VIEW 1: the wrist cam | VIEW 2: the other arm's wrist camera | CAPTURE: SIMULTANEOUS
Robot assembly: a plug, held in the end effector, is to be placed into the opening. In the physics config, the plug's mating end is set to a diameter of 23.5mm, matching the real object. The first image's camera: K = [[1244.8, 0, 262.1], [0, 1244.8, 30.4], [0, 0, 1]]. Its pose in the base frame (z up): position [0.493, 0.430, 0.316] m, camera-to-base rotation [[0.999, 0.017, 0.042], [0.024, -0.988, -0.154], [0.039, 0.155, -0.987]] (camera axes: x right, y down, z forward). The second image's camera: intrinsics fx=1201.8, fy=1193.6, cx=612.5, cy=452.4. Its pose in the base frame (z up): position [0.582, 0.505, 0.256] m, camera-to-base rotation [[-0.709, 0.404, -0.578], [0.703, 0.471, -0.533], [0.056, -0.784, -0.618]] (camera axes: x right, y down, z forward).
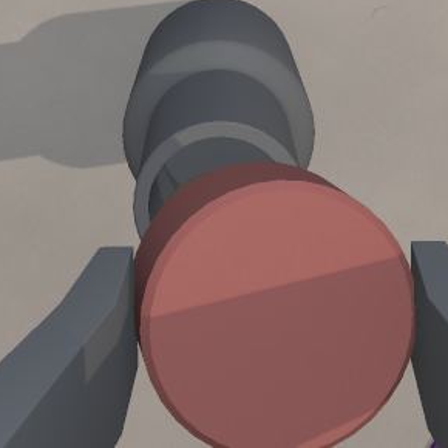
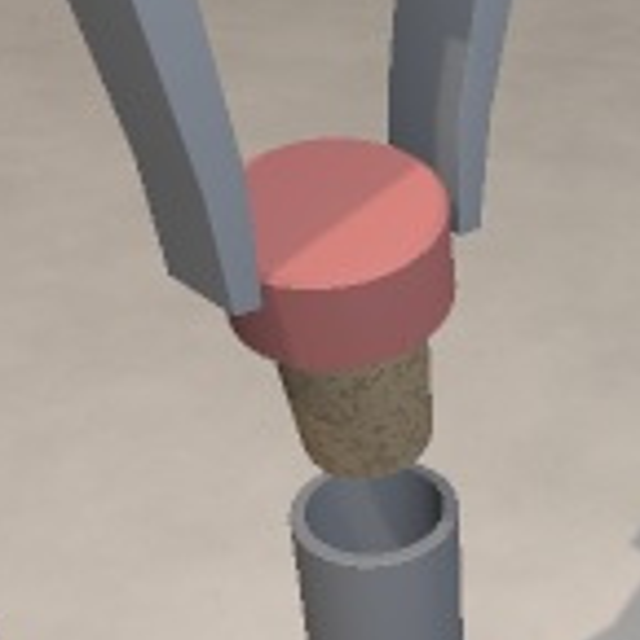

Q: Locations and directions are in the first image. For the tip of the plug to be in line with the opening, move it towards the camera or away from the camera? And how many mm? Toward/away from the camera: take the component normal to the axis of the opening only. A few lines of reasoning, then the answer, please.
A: The first image: leading end at [221, 239], opening at [220, 206]
The second image: leading end at [367, 430], opening at [374, 507]
Let g be the gap along the axis, d the offset away from the first image's camera, and s the offset to the right in the first image
s ≈ 0.0 mm
In the first image it looks 4.9 mm out along the axis: 0.29 g + 0.96 d = 4.9
In the second image it looks 12.8 mm out along the axis: 0.76 g + 0.53 d - 0.37 s = 12.8
Solving: g = 16.8 mm, d = 0.0 mm
Answer: 0.0 mm
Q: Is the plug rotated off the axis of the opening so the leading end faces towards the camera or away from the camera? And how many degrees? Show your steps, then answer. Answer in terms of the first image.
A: Leading end at [221, 239]
30 mm back along its center line: [258, 289]
If it were straight, that would be at [222, 315]
The difference has a component of 23.8 px towards the camera
At about 7.5 px/mm, that's 23.8 / 7.5 = 3.2 mm
Its rear end leans asin(3.2 / 30) = 6° that way, so its leading end points away from the camera
Answer: 6° away
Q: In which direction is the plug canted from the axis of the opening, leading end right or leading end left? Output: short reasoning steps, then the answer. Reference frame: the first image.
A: Leading end at [221, 239]
30 mm back along its center line: [258, 289]
If it were straight, that would be at [222, 315]
The difference has a component of 35.9 px right
At about 7.86 px/mm, that's 35.9 / 7.86 = 4.6 mm
Its rear end leans asin(4.6 / 30) = 9° that way, so its leading end points left
Answer: Left
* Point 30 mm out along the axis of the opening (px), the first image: [221, 269]
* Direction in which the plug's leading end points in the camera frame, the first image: [-0.19, -0.04, 0.98]
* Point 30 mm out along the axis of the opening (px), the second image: [362, 364]
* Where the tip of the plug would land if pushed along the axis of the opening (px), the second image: [374, 507]
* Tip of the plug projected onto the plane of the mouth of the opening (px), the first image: [220, 207]
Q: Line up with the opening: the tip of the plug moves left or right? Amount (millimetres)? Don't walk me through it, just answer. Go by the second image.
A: 0.0 mm
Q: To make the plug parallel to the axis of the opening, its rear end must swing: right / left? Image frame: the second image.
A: Right
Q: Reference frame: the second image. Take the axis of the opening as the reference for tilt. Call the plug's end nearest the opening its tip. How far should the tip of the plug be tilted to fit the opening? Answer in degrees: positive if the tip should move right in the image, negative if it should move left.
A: -4°
